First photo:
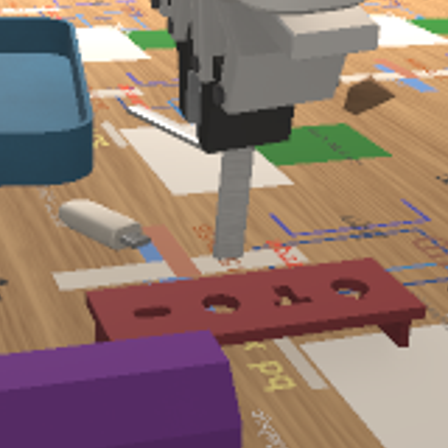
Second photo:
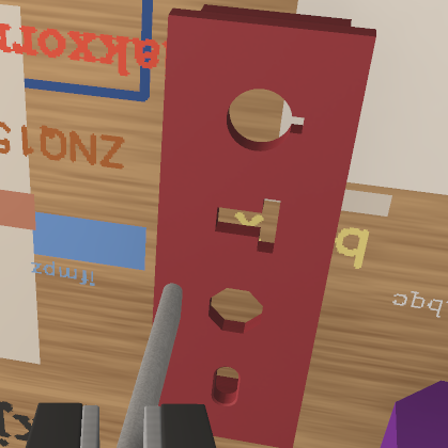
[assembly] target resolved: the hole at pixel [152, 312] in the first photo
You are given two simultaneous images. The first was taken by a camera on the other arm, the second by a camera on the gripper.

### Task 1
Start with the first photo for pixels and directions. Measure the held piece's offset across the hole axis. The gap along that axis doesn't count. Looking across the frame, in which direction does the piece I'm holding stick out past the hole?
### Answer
To the right.
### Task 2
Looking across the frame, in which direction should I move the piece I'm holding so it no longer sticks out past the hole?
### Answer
To the left.
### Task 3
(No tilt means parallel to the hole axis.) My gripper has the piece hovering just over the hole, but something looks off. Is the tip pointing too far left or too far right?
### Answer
Too far left.
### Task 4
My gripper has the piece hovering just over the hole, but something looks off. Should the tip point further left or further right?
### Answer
Further right.
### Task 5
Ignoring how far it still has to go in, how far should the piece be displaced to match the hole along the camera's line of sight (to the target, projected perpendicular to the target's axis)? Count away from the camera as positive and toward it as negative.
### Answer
-18.7 mm
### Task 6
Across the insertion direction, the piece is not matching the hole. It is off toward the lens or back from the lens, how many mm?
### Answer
Back from the lens, 18.7 mm.
